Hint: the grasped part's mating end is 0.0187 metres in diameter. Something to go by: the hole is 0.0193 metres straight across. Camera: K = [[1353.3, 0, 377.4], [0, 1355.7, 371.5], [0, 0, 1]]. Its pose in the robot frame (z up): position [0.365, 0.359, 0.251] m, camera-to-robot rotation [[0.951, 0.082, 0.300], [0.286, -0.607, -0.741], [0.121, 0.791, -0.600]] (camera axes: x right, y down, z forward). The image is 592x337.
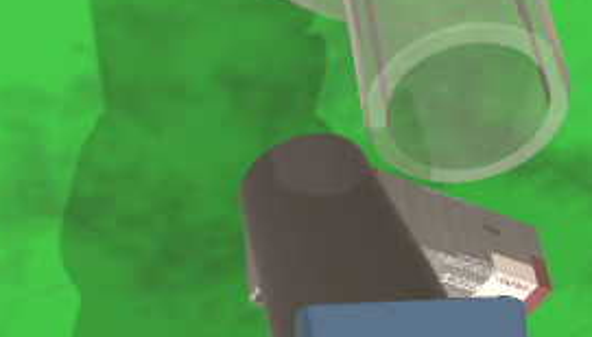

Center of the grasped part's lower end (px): (305, 186)
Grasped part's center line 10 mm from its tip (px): (330, 248)
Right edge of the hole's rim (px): (550, 94)
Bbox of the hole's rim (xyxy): [386, 42, 549, 169]
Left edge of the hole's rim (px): (386, 124)
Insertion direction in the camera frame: [-0.12, -0.79, 0.60]
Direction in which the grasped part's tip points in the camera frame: [-0.30, -0.75, 0.58]
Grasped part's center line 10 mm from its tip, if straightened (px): (313, 251)
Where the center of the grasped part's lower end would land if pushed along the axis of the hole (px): (299, 138)
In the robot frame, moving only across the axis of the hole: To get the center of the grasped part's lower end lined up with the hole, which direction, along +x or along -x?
+x
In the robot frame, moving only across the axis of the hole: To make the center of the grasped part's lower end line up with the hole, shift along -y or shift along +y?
+y
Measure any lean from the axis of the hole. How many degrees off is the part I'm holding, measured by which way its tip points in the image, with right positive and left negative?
-11°
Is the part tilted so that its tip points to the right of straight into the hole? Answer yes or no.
no
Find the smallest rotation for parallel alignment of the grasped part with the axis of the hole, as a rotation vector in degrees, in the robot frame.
[4, -10, 0]
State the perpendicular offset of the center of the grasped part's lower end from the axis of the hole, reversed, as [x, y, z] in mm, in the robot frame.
[18.3, 7.8, 0.0]
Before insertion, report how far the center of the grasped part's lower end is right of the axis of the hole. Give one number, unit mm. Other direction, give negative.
-19.9
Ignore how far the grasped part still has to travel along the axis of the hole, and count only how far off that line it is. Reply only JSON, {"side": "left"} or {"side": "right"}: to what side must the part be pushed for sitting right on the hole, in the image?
{"side": "right"}
